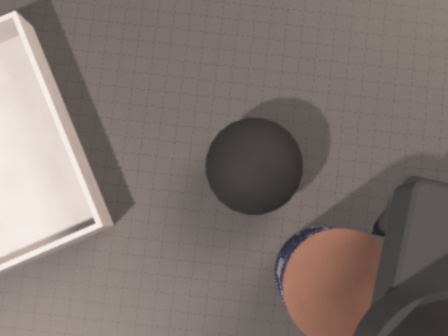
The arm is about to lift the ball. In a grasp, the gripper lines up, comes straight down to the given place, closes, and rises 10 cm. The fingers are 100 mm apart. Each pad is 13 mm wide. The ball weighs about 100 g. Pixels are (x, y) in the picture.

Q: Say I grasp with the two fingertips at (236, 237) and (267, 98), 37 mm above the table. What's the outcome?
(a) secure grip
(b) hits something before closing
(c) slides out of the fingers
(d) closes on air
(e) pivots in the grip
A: a
